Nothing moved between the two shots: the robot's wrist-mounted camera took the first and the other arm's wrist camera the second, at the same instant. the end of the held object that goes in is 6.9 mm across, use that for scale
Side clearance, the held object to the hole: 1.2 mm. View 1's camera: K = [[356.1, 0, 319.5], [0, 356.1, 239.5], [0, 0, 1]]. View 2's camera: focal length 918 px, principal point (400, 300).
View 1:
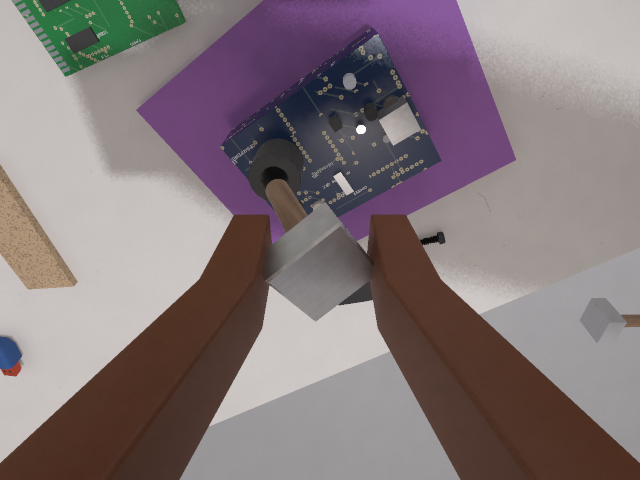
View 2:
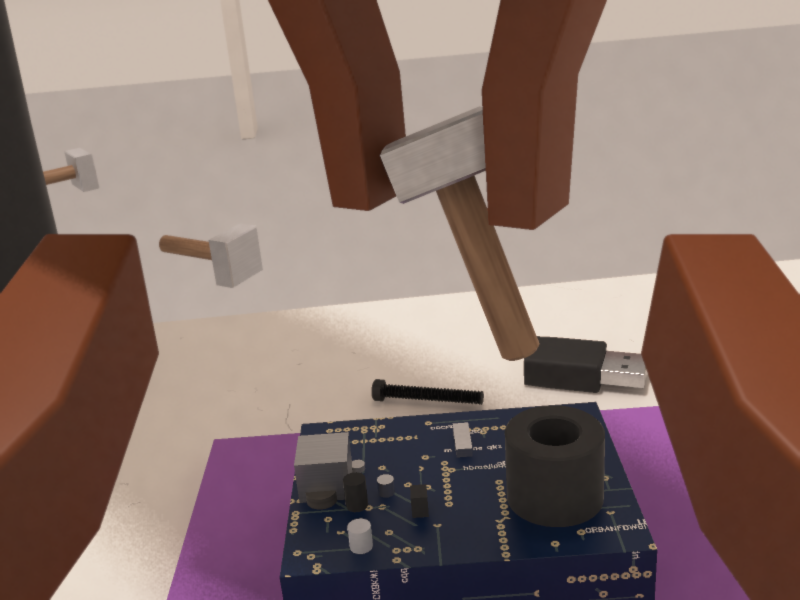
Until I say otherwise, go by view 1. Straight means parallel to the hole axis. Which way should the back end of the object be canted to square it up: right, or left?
It should be canted left.
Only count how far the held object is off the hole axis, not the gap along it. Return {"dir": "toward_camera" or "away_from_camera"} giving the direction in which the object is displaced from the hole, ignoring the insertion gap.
{"dir": "toward_camera"}
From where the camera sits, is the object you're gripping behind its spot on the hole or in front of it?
In front
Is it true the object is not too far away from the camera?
Yes
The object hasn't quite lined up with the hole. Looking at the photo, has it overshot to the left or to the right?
It has overshot to the right.
